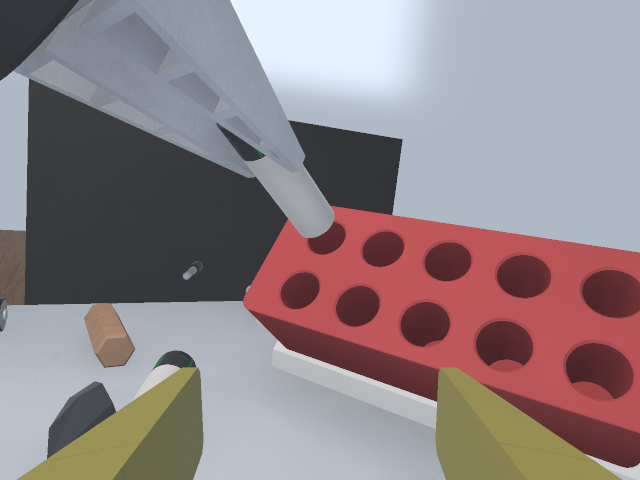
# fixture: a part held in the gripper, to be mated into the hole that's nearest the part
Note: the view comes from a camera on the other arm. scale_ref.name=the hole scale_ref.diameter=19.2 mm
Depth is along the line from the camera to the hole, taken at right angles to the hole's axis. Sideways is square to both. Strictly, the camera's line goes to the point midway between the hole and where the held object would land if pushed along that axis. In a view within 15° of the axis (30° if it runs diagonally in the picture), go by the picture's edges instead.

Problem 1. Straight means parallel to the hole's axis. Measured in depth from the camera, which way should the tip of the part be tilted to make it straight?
Away from the camera
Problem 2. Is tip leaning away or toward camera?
toward
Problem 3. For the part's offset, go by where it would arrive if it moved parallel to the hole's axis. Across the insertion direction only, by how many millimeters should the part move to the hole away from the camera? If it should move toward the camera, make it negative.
+3 mm
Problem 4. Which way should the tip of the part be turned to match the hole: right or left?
Left
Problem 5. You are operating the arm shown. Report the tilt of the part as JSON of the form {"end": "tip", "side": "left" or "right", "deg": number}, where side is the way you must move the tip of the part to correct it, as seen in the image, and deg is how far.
{"end": "tip", "side": "left", "deg": 4}
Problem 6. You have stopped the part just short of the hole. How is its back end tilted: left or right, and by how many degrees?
Left, 4°
